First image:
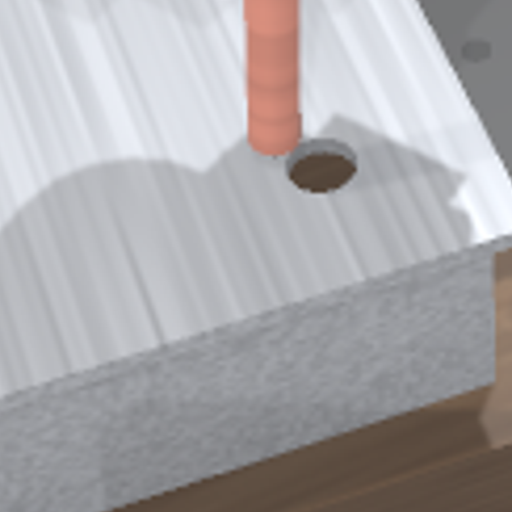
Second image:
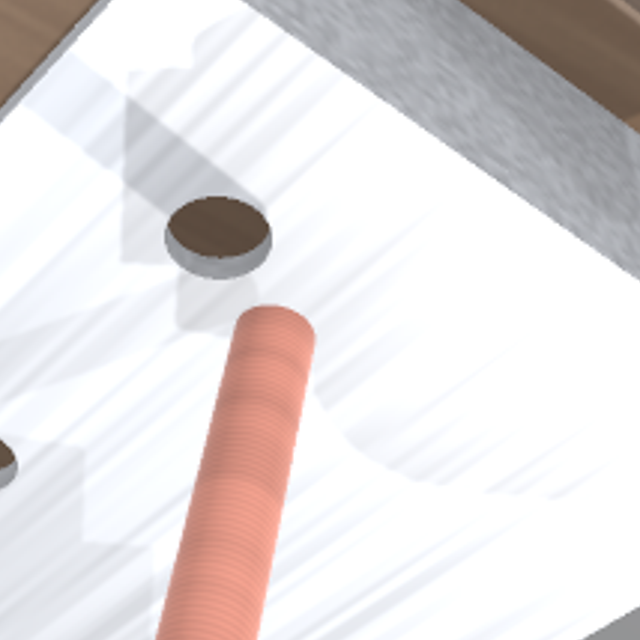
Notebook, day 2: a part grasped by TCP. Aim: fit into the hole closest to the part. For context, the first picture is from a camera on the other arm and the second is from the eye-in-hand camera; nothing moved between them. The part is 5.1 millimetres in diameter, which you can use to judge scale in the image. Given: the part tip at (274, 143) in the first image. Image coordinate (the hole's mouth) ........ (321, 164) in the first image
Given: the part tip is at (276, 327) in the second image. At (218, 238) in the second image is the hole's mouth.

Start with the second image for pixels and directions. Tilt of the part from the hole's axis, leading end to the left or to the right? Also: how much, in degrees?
Right, 8°
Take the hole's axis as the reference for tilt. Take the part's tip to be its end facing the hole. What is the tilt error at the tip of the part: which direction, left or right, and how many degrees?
Right, 8°
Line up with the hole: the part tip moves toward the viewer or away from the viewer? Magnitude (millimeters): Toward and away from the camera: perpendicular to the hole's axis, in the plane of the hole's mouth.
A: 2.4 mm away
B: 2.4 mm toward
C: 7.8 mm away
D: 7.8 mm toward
B
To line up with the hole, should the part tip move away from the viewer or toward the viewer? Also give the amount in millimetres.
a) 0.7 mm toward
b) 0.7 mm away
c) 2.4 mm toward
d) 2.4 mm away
c
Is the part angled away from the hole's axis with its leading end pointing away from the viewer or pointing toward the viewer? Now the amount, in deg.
0°
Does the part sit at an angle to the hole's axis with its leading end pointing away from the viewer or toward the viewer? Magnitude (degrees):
0°
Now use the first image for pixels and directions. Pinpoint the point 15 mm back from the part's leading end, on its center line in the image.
(272, 20)
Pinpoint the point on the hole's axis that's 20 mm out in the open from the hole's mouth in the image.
(305, 22)
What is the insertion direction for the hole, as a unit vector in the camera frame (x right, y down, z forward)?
[0.06, 0.63, 0.77]
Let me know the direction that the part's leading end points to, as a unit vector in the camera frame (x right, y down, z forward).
[-0.01, 0.73, 0.69]
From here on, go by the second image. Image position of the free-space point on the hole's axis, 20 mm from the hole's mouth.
(208, 465)
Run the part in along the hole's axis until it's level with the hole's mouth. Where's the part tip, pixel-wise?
(276, 268)
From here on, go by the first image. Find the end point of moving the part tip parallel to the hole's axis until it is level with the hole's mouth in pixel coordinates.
(279, 182)
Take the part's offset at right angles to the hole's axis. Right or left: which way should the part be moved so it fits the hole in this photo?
right
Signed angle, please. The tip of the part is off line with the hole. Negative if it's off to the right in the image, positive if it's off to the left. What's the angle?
5°
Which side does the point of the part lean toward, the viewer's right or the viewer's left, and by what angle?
The viewer's left, 5°
